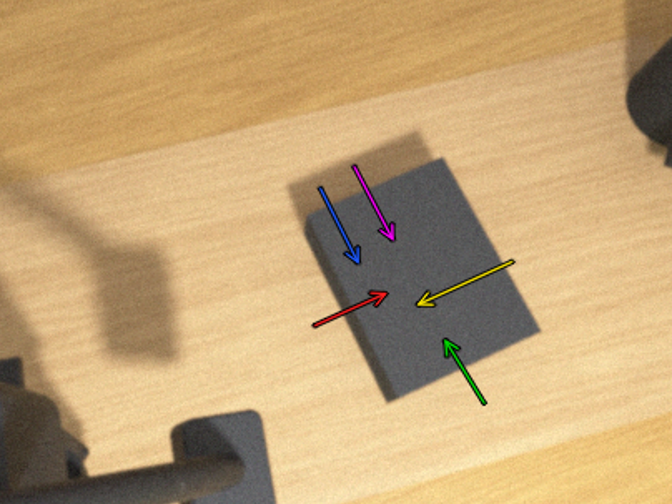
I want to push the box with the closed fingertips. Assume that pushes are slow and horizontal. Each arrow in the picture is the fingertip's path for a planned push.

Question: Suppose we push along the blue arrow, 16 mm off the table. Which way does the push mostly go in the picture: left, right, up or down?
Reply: down

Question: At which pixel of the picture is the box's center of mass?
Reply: (414, 279)

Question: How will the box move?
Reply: It slides, and turns counterclockwise by about 15° (seen from above).
